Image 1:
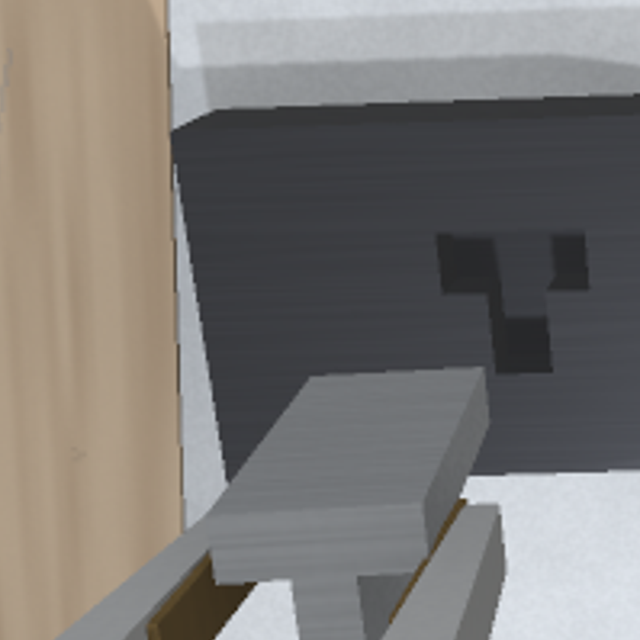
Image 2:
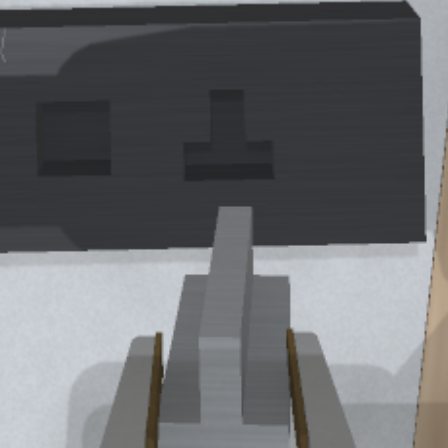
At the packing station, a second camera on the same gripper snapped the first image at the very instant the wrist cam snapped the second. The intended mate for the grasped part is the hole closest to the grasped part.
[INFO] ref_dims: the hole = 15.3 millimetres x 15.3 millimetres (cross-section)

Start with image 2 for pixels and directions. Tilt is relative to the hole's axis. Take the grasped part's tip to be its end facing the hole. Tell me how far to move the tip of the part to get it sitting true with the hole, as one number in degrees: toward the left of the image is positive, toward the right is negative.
4.4°
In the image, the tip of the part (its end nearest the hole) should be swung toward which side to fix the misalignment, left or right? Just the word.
left
